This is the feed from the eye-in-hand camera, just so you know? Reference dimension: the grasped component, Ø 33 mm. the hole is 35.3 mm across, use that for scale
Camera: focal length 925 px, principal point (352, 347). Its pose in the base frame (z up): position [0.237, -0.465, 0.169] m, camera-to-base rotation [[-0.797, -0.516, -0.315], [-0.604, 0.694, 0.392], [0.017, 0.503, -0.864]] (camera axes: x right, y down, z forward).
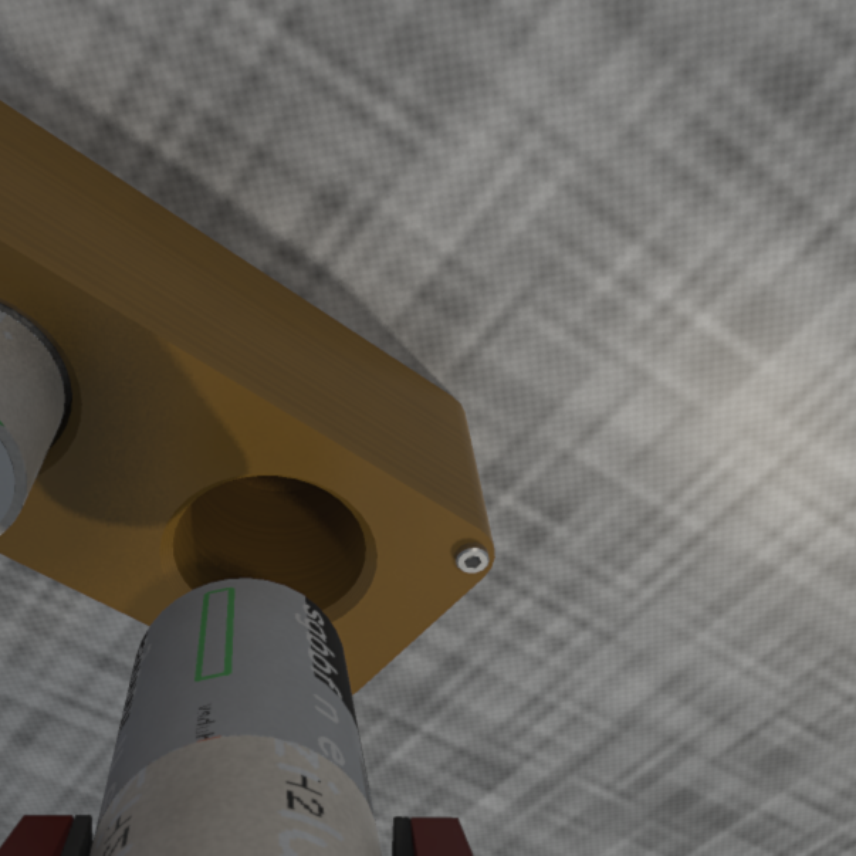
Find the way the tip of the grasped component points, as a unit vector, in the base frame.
[-0.12, 0.30, -0.95]
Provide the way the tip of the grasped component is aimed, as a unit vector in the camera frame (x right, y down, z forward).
[-0.11, -0.20, 0.97]
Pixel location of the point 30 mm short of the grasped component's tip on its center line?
(238, 807)
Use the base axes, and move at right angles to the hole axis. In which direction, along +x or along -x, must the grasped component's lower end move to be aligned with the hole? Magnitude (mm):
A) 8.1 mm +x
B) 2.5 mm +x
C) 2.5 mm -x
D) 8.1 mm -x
C
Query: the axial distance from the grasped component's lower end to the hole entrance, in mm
26.2 mm
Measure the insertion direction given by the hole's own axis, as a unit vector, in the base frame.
[0.00, 0.00, -1.00]
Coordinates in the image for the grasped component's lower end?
(241, 675)
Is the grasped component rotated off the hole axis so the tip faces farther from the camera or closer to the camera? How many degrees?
farther, 19°
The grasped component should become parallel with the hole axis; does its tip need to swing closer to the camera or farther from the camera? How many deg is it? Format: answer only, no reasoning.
closer, 19°
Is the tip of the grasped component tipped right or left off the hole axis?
left
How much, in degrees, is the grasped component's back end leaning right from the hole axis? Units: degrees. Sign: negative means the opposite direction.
3
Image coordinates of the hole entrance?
(269, 559)
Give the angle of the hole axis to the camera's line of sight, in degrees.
43°
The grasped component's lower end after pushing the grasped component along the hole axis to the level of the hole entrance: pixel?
(253, 557)
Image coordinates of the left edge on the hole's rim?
(171, 551)
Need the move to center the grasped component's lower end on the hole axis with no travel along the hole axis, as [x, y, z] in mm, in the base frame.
[-2.5, -1.3, 0.0]
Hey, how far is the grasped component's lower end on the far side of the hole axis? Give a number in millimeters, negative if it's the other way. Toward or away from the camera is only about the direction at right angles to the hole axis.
-0.1
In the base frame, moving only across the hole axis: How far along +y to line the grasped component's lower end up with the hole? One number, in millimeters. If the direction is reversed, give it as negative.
-1.3
